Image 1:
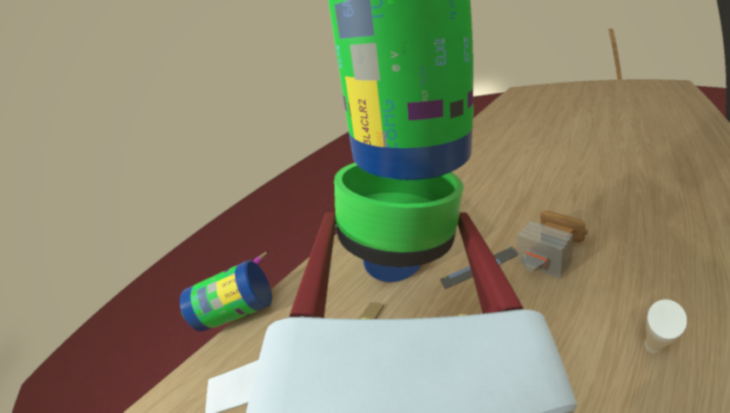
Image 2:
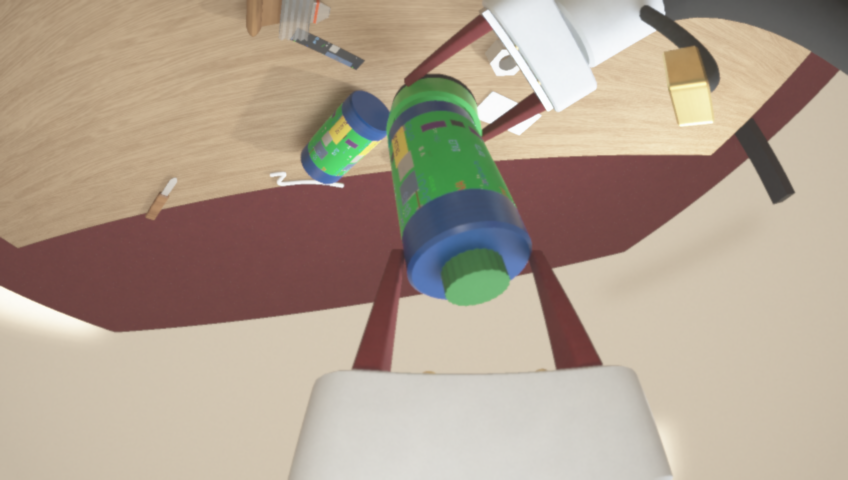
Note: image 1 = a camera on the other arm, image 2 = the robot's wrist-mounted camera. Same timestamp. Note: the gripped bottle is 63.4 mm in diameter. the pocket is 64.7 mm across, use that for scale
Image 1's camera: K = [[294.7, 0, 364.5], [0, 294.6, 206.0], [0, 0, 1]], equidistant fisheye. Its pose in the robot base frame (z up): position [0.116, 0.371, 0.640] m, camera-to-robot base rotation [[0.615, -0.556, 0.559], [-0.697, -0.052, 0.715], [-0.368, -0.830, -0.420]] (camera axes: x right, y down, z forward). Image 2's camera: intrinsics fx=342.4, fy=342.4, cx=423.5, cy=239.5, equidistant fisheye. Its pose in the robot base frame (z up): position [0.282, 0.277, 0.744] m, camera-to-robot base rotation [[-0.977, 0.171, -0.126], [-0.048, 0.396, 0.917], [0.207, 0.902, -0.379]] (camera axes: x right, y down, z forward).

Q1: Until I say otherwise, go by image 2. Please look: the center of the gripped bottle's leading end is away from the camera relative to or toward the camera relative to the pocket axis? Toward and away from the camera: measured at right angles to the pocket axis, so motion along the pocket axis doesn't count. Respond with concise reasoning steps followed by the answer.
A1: Image 2: leading end at (431, 138), pocket at (433, 133)
Image 1: leading end at (412, 152), pocket at (399, 178)
Let g be the gap along the axis, d the offset away from image 2's camera, and s the offset to the right in image 2
s ≈ -1.4 mm
In image 2 it looks 3.3 mm out along the axis: 0.53 g + 0.85 d = 3.3
In image 1 it looks 14.3 mm out along the axis: 0.93 g + 0.2 d - 0.3 s = 14.3
Solving: g = 16.3 mm, d = -6.3 mm
=> Toward
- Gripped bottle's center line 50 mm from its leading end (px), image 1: (405, 58)
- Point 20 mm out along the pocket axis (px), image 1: (401, 143)
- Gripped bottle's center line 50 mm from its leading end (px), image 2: (446, 183)
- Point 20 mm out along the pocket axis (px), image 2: (433, 148)
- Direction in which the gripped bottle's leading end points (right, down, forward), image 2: [-0.16, -0.76, 0.63]
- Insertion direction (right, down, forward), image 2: [0.04, -0.76, 0.64]
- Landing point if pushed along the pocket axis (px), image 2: (432, 126)
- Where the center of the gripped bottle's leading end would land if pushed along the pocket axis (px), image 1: (410, 180)

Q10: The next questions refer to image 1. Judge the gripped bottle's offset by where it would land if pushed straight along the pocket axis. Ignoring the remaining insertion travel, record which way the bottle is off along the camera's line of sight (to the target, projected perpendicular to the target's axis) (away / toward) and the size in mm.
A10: Toward, 2.1 mm

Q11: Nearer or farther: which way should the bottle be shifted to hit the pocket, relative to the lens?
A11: Farther
